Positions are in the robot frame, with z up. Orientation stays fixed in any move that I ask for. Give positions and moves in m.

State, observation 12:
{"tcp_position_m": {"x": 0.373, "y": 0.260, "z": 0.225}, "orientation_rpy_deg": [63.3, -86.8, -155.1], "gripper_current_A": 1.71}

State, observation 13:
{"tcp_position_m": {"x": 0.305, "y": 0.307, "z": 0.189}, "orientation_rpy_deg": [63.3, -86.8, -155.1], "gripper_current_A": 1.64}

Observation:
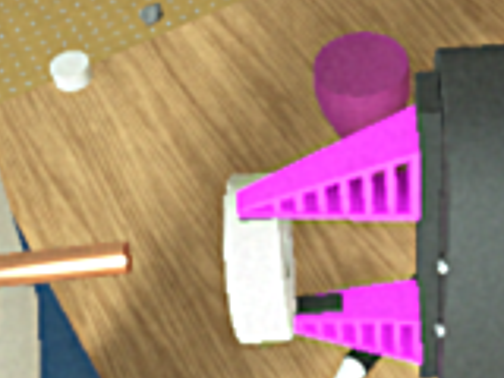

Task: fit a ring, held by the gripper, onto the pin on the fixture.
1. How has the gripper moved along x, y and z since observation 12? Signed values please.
{"x": -0.068, "y": 0.047, "z": -0.036}
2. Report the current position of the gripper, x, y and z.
{"x": 0.305, "y": 0.307, "z": 0.189}
